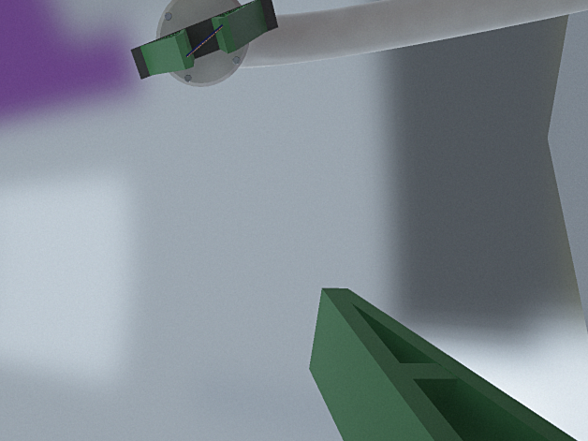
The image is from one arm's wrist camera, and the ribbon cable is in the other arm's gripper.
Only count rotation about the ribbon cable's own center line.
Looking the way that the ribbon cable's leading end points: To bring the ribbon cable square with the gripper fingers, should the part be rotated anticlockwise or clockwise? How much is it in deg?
Anticlockwise, 20°
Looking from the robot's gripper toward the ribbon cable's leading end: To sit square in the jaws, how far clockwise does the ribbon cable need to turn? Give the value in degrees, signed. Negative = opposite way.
-20
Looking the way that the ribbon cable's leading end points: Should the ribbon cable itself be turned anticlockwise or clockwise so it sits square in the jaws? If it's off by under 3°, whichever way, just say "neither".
Anticlockwise
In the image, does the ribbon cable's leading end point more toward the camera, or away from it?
Toward
